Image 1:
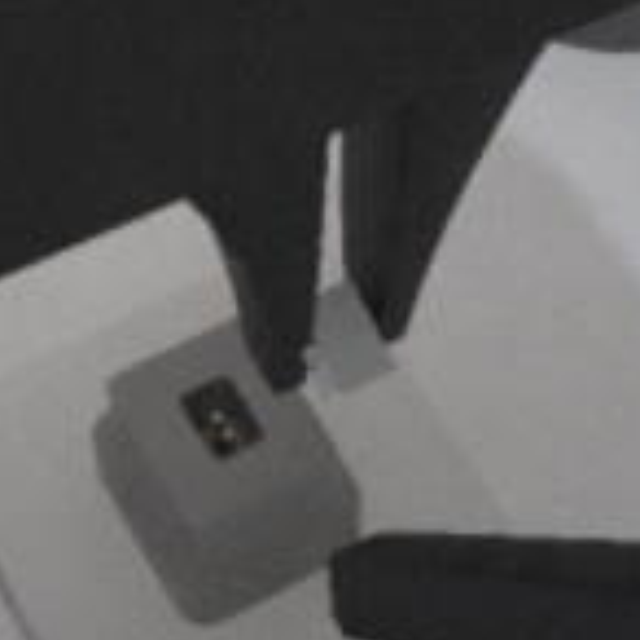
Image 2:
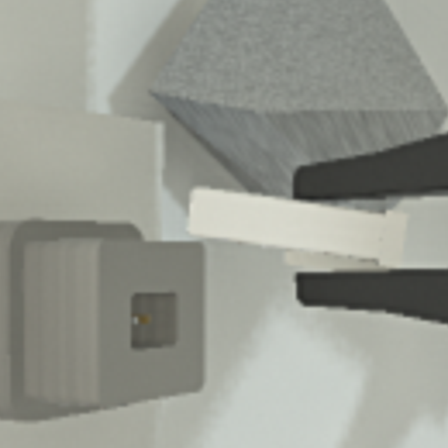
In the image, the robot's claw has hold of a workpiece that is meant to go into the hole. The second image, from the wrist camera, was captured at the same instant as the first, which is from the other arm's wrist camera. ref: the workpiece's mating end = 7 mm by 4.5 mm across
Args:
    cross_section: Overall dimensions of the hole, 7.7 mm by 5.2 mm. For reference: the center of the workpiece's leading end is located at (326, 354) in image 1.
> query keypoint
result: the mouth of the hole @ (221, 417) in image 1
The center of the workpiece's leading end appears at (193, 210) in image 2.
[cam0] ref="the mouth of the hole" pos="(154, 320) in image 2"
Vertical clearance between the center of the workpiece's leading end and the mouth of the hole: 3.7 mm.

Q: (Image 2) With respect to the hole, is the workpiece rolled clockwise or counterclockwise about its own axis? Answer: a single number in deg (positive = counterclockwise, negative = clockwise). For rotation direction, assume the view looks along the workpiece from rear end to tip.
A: 0
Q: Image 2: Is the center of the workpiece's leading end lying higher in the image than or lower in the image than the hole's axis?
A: higher
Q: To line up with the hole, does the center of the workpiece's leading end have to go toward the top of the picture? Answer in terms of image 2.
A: no
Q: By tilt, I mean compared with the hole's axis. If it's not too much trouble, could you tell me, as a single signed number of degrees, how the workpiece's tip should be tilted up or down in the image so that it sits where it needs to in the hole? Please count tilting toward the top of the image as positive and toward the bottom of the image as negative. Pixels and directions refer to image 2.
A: -7°
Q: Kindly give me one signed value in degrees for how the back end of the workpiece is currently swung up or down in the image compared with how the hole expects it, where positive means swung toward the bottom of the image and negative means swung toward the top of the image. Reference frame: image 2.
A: +7°
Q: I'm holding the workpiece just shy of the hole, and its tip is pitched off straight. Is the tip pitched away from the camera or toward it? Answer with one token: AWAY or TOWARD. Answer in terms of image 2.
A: TOWARD
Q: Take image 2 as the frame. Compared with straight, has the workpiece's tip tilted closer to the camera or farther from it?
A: Closer to the camera.
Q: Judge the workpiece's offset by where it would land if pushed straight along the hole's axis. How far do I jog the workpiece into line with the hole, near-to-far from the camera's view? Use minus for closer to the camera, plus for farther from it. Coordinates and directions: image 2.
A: -0.8 mm
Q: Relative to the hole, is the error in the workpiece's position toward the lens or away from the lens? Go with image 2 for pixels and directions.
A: Away from the lens
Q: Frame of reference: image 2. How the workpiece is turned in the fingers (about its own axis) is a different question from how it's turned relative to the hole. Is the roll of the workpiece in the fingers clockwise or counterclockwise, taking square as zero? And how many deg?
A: 3 degrees counterclockwise
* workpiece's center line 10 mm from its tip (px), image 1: (336, 345)
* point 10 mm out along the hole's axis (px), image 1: (215, 359)
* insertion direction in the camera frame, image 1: [-0.03, 0.57, 0.82]
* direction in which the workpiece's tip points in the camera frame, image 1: [-0.15, 0.14, 0.98]
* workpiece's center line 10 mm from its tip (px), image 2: (299, 225)
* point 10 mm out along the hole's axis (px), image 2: (244, 323)
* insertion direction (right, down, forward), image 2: [-0.91, -0.06, 0.41]
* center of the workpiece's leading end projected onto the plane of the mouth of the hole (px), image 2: (161, 211)
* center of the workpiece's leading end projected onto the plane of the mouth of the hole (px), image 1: (327, 376)
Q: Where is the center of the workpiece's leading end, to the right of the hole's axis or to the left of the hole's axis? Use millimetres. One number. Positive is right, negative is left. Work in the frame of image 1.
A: 9.8
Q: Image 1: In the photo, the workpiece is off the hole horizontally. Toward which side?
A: The right side
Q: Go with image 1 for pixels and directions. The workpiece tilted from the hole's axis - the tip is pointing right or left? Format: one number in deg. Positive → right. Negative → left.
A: -4
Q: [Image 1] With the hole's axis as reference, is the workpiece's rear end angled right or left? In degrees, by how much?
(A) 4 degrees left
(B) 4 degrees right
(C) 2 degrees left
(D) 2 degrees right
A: B
